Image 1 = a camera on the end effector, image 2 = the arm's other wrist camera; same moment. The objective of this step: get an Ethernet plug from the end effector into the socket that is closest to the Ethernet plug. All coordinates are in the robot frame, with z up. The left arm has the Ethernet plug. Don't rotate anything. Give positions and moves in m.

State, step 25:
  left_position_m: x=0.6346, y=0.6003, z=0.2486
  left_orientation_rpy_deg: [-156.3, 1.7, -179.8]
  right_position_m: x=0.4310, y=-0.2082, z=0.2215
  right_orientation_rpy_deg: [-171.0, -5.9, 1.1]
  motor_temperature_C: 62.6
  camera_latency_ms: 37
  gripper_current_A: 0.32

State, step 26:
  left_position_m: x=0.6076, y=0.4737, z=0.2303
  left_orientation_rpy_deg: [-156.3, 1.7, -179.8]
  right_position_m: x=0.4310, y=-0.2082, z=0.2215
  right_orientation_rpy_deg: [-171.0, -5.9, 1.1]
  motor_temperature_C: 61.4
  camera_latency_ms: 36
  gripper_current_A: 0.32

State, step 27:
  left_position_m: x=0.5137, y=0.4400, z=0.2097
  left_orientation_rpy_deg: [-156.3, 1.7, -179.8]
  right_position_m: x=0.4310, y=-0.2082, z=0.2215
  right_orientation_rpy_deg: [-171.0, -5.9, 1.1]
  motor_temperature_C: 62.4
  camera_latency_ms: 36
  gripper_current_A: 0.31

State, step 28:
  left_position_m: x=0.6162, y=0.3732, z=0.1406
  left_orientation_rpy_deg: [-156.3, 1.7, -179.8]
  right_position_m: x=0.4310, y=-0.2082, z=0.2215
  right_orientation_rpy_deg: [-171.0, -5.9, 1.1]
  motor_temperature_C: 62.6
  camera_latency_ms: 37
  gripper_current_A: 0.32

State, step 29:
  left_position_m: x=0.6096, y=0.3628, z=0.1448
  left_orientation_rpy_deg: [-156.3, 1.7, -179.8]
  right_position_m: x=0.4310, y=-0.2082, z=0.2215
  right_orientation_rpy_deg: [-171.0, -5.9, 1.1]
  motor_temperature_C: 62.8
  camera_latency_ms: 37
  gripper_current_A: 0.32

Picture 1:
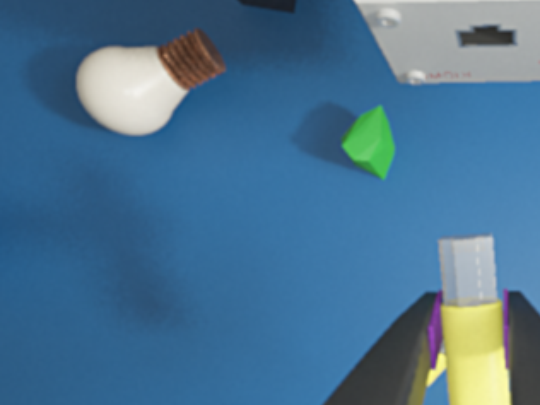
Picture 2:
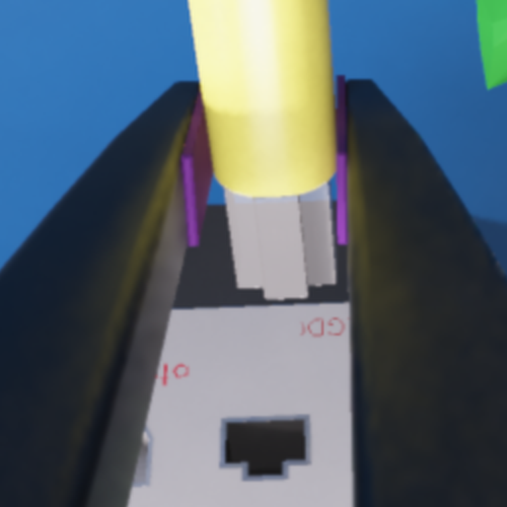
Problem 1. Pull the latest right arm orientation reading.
[-171.0, -5.9, 1.1]
